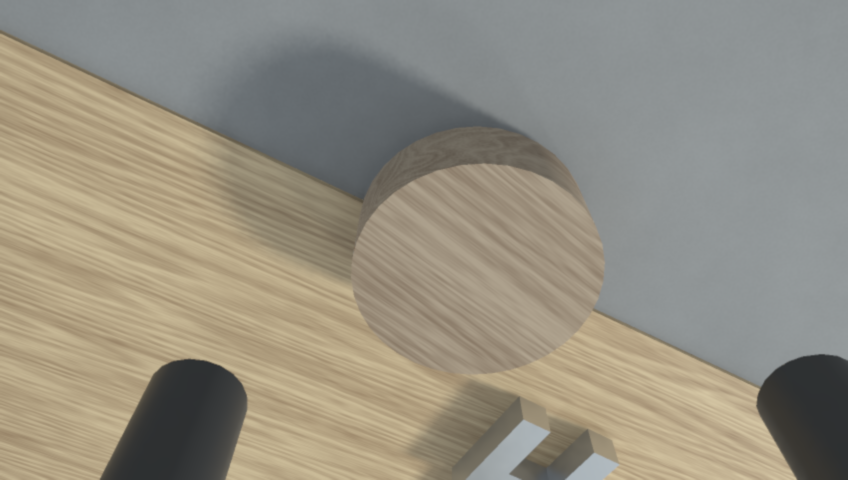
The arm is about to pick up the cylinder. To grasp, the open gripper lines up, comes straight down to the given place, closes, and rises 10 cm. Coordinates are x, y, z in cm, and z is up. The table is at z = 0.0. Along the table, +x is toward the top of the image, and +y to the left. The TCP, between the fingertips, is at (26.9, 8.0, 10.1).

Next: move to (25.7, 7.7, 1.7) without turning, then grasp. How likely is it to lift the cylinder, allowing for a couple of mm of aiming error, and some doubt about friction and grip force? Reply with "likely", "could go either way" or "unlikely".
could go either way

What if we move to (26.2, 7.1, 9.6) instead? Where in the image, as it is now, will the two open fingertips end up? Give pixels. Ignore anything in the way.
(323, 405) and (793, 402)

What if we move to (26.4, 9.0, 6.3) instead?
(244, 275) and (615, 272)
